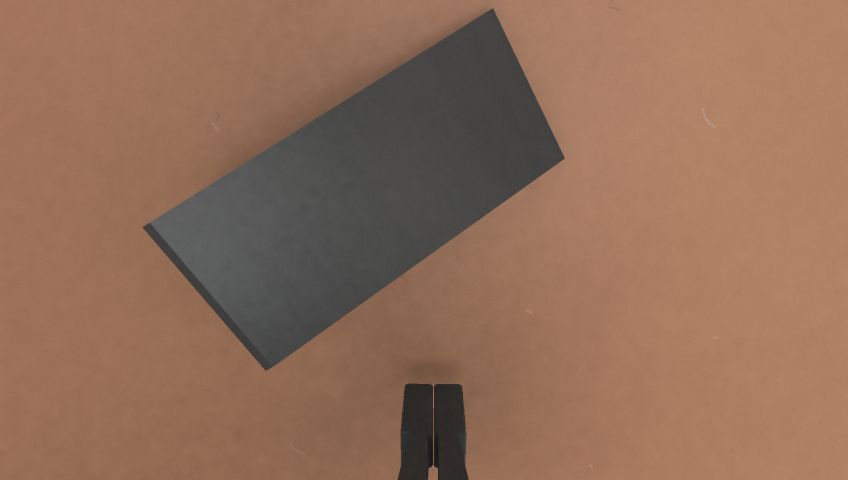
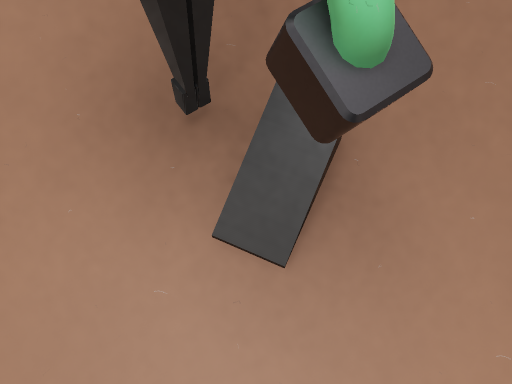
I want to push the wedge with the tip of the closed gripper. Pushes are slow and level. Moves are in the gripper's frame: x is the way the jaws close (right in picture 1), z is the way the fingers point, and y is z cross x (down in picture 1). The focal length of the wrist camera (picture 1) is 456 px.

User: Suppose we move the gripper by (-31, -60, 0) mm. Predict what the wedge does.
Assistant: It slides, and turns clockwise by about 30° (seen from above).

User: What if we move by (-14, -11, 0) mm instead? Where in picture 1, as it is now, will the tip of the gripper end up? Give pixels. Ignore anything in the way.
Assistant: (384, 366)

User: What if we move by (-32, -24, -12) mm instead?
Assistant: (303, 353)
